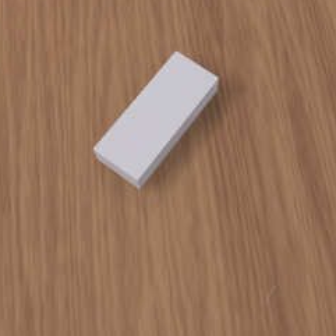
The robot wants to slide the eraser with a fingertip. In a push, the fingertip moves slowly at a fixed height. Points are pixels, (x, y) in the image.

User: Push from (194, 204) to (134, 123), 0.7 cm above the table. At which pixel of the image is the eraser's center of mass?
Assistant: (158, 118)

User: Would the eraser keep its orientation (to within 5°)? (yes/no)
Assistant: no
